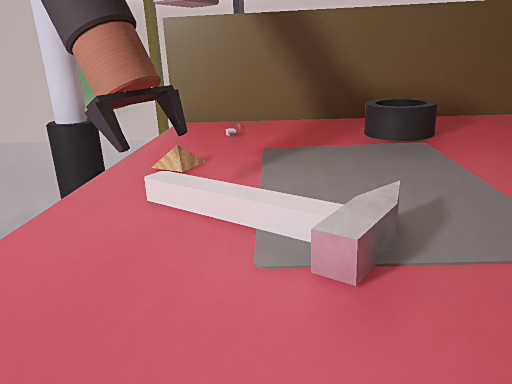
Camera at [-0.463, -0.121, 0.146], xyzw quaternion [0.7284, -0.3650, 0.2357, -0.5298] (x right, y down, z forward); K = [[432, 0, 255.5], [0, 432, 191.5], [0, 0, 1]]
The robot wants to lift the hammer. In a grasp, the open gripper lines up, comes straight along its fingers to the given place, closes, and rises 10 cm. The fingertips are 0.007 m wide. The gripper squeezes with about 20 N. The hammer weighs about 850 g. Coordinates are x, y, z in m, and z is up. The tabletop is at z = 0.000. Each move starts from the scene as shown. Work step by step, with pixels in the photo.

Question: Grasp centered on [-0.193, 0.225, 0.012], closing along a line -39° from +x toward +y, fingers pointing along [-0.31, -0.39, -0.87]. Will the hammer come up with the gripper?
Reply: Open fingertips: [129, 186] and [196, 179]
Their height above the table: 0.012 m
Way in: clear.
The fingers overlap it by 0.012 m from their tips.
They meet a corner or a slope.
That's too steep for friction to hold.
Answer: No

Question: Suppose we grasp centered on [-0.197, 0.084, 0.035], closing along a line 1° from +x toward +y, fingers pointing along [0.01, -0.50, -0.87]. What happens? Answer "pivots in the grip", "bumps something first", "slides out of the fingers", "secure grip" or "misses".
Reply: Open fingertips: [241, 198] and [291, 175]
Their height above the table: 0.035 m
Way in: clear.
Between the pads: nothing. They close 0.010 m short of it.
Answer: misses
